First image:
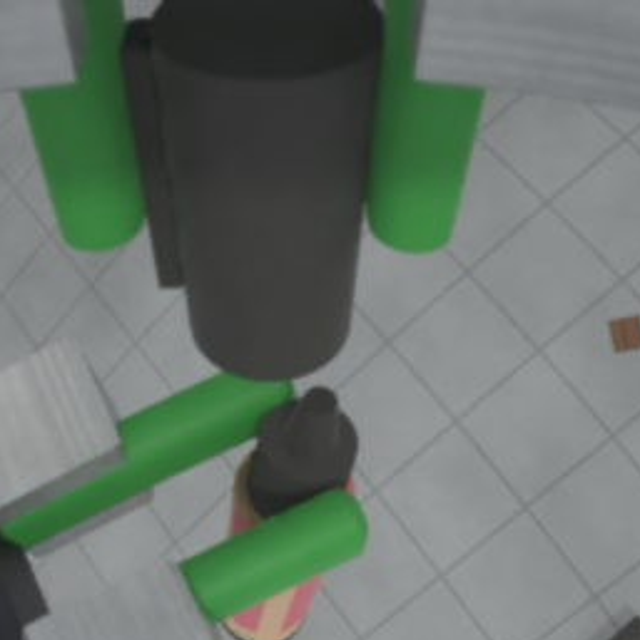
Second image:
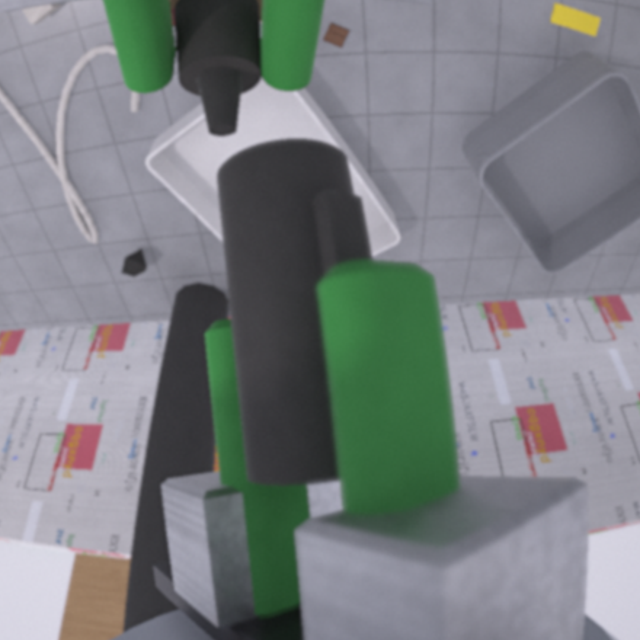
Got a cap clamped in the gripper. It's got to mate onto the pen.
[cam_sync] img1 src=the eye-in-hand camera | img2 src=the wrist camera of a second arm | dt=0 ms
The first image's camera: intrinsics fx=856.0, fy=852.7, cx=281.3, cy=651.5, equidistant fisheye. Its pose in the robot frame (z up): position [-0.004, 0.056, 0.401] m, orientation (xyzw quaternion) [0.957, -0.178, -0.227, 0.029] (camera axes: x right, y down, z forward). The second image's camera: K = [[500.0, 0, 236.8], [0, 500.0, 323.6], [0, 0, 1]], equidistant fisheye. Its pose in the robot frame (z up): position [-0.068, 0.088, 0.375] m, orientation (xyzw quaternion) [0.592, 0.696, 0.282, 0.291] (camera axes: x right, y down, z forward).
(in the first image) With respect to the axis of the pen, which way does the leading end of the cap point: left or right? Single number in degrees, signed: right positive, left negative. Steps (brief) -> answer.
Leading end at (270, 318)
30 mm back along its center line: (267, 113)
If it were straight, that would be at (306, 115)
The difference has a component of 38.1 px left
At about 11.69 px/mm, that's 38.1 / 11.69 = 3.3 mm
Its tail end leans asin(3.3 / 30) = 6° that way, so its leading end points right
Answer: 6
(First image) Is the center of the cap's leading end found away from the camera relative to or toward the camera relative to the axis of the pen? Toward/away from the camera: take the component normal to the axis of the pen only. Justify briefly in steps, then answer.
The first image: leading end at (270, 318), pen at (320, 400)
The second image: leading end at (282, 170), pen at (222, 130)
Let g be the gap along the axis, d the offset away from the first image's camera, and s the offset to the right in the first image
s ≈ -7.8 mm
In the first image it looks 7.6 mm out along the axis: 0.56 g + 0.83 d + 0.06 s = 7.6
In the second image it looks 5.8 mm out along the axis: 0.9 g + 0.25 d + 0.35 s = 5.8
Solving: g = 8.3 mm, d = 4.1 mm
Answer: away
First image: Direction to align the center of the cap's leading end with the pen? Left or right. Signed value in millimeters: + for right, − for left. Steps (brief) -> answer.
Leading end at (270, 318), pen at (320, 400)
Gap along the axis ≈ 8.3 mm
Pushed straight on, it lands at (263, 359)
Its miss has a component of 64.9 px left
Scale that way ≈ 8.32 px/mm
Offset = 64.9 / 8.32 = 7.8 mm
Answer: 7.8
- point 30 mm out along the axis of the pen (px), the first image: (371, 228)
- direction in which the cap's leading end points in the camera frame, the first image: [0.00, 0.27, 0.96]
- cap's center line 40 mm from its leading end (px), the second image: (319, 469)
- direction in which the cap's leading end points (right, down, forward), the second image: [-0.10, -0.98, 0.15]
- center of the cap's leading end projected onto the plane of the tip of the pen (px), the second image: (277, 117)
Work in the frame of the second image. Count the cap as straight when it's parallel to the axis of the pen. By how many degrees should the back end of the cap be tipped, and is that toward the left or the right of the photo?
3°, toward the left.
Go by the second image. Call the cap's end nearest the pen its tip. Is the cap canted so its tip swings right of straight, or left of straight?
Left
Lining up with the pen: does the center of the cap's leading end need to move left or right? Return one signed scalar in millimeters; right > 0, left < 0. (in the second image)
-8.1
